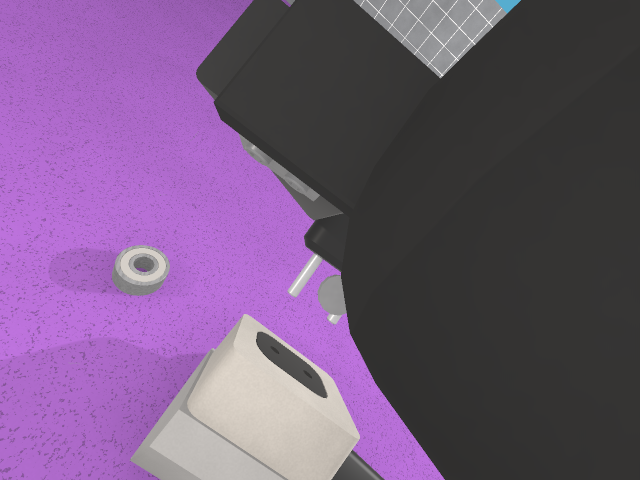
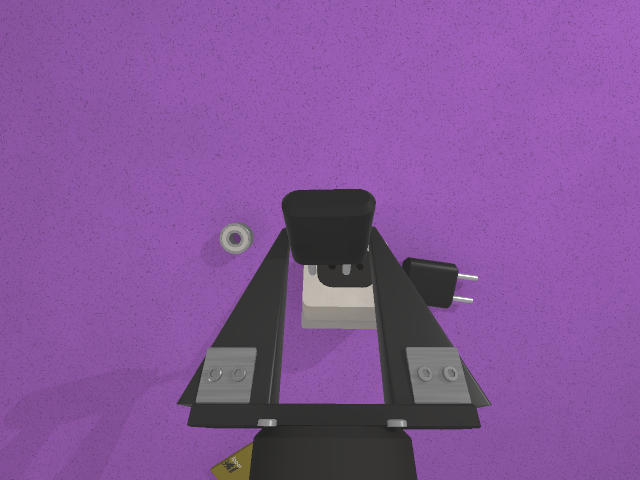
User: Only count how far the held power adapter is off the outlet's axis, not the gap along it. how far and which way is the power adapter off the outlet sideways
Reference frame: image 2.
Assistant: 10 mm left

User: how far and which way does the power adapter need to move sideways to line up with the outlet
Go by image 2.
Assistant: 10 mm right

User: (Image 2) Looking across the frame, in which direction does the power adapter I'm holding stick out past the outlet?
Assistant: To the left.

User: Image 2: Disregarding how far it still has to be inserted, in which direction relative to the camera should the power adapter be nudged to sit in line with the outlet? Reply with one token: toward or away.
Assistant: away

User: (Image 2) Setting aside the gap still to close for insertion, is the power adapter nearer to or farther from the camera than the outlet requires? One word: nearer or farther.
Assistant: nearer

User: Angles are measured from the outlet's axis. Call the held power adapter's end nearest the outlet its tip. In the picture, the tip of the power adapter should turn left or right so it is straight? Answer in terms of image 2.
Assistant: left

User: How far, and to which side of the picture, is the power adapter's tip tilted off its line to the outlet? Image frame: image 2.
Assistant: 3° to the right
